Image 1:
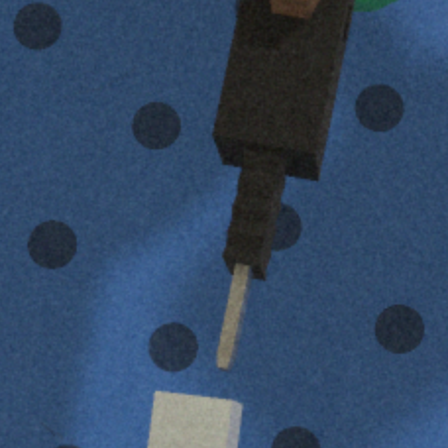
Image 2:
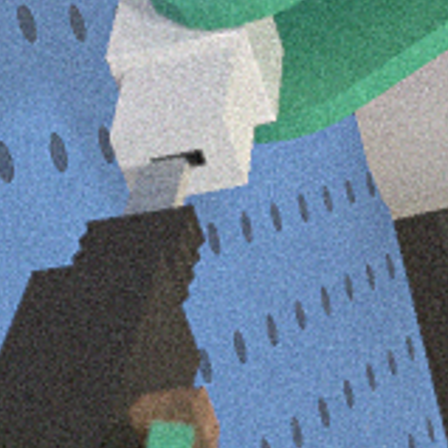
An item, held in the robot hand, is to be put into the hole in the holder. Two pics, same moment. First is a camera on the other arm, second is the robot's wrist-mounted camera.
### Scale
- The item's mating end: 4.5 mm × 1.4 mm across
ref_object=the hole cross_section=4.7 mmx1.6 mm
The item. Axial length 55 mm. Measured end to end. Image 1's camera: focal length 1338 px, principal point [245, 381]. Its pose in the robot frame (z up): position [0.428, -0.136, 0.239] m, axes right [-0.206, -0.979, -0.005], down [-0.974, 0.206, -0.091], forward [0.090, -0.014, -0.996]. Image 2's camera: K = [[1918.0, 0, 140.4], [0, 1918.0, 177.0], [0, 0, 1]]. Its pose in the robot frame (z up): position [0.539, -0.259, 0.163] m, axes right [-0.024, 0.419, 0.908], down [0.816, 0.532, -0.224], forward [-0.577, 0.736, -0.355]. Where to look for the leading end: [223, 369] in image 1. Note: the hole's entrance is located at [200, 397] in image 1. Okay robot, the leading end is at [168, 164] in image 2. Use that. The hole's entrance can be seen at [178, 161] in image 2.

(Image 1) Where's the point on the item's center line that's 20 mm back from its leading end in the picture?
[263, 176]
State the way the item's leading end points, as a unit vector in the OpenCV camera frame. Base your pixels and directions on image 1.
[-0.20, 0.98, -0.09]
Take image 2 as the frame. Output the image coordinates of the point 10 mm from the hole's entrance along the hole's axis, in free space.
[166, 230]
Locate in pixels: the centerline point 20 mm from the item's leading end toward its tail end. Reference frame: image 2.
[122, 300]
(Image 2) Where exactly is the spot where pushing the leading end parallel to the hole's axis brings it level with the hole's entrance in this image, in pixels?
[171, 144]
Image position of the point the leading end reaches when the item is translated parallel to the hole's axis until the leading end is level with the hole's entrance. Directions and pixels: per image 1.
[219, 400]
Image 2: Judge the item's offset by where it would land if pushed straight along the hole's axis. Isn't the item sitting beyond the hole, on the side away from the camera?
No
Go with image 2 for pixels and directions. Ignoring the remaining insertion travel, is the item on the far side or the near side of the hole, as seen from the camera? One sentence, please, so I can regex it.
It is on the near side.
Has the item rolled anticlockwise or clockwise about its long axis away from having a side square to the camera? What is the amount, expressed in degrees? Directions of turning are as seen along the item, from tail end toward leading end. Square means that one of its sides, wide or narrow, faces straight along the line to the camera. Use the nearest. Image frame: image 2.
anticlockwise, 33.3 degrees
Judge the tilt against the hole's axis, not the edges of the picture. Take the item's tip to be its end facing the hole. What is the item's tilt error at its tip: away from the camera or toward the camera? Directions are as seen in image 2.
The tip is off by 2.3° away from the camera.
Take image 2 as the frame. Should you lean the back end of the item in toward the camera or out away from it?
away
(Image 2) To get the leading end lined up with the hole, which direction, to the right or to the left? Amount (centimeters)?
right, 0.08 cm
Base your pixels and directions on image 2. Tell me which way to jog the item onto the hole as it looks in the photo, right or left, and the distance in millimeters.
Right, 0.8 millimeters
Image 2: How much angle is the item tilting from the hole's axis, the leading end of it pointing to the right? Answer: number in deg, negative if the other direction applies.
4.6
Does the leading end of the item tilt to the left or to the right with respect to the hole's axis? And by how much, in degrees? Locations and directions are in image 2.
right, 4.6 degrees
